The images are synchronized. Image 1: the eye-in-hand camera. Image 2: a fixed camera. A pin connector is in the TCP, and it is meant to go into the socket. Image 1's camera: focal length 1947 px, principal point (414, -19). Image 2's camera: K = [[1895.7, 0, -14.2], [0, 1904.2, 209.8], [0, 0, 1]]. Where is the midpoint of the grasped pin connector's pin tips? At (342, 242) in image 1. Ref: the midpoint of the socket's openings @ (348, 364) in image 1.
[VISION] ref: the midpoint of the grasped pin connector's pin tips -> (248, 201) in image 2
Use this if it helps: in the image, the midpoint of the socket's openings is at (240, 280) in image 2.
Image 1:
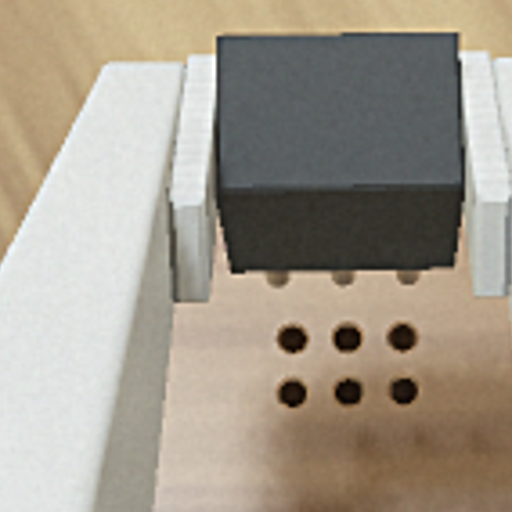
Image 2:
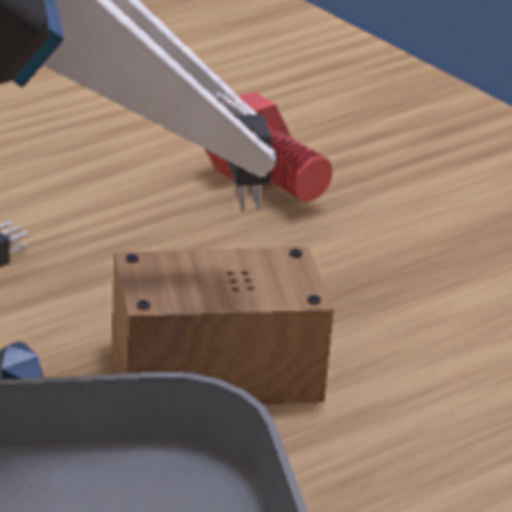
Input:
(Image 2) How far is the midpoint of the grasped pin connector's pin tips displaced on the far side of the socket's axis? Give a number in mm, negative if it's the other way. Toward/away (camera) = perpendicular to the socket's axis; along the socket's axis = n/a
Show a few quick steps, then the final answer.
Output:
Image 2: bottom at (248, 201), socket at (240, 280)
Image 1: bottom at (342, 242), socket at (348, 364)
Let g be the gap along the axis, d the offset away from image 2's camera, and s the offset to the right in image 2
s ≈ 0.6 mm
In image 2 it looks 25.8 mm out along the axis: 0.86 g + 0.51 d = 25.8
In image 1 it looks -0.3 mm across the axis (right is positive): -0.98 d + 0.21 s = -0.3
Solving: g = 29.7 mm, d = 0.4 mm
=> 0.4
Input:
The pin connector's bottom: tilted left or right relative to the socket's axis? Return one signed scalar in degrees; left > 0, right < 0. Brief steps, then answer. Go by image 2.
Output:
Bottom at (248, 201)
20 mm back along its center line: (249, 147)
If it were straight, that would be at (252, 147)
The difference has a component of 2.6 px left
At about 3.12 px/mm, that's 2.6 / 3.12 = 0.8 mm
Its tail end leans asin(0.8 / 20) = 2° that way, so its bottom points right
=> -2
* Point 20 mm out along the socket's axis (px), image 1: (347, 292)
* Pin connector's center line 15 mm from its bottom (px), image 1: (341, 176)
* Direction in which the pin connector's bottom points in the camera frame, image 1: [-0.02, 0.44, 0.90]
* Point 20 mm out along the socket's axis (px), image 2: (244, 228)
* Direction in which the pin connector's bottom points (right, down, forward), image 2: [0.04, 0.87, 0.48]
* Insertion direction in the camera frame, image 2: [0.00, 0.88, 0.48]
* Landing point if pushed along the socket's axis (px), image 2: (242, 279)
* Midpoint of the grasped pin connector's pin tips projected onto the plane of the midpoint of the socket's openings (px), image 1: (344, 357)
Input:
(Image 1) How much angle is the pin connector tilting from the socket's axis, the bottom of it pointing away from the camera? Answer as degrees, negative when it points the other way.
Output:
2
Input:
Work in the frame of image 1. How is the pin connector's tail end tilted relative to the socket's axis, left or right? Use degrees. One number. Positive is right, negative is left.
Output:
0
